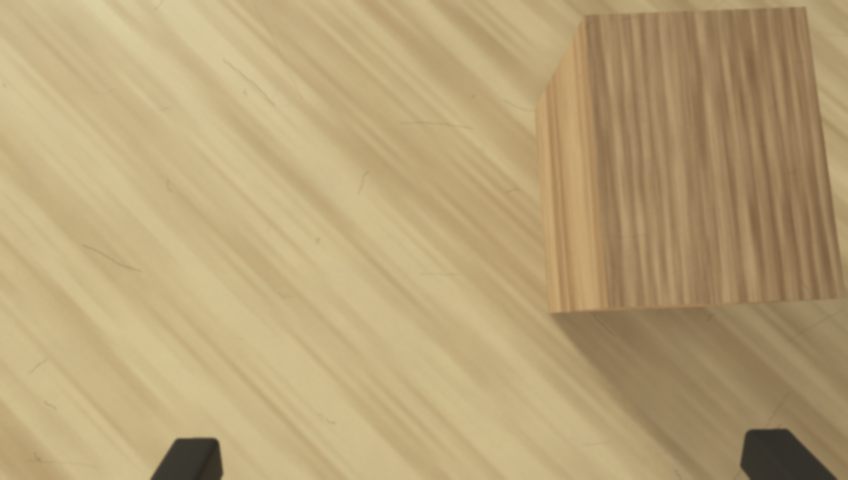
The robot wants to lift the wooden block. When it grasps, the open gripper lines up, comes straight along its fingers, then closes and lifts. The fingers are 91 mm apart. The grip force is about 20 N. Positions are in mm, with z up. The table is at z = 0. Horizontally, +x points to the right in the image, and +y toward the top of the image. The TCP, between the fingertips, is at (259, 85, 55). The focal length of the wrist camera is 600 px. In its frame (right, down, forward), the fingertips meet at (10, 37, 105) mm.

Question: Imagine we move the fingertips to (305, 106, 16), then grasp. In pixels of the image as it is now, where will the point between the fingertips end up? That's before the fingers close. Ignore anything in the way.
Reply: (652, 330)

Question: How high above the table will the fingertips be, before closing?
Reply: 16 mm

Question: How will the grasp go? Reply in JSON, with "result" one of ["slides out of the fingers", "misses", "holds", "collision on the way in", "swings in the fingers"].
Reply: {"result": "misses"}
